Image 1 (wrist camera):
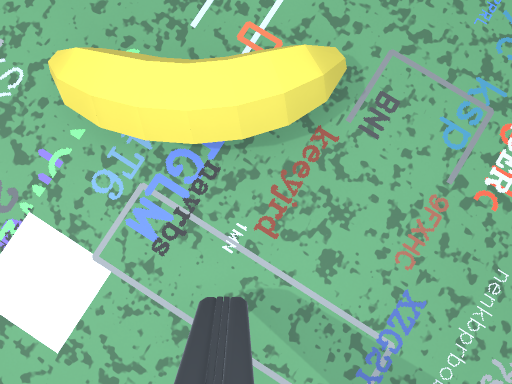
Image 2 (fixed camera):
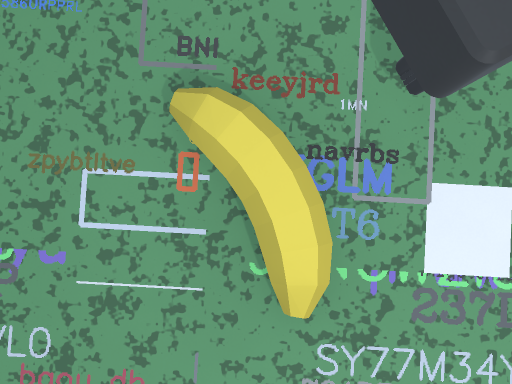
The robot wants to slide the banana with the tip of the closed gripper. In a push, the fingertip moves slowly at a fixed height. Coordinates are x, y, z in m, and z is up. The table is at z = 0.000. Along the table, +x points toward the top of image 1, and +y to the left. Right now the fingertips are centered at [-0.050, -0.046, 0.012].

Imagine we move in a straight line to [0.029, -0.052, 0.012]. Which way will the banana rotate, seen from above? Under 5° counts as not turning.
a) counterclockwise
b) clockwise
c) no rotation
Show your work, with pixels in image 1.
The push goes from [223, 302] to [245, 42].
In image 1, it goes mostly up.
The center of mass is at [194, 90].
The push's line passes right of the center of mass.
Pushing up, right of the center of mass, turns it counterclockwise.
Answer: a

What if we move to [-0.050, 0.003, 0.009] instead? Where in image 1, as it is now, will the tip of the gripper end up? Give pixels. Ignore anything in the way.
[63, 299]
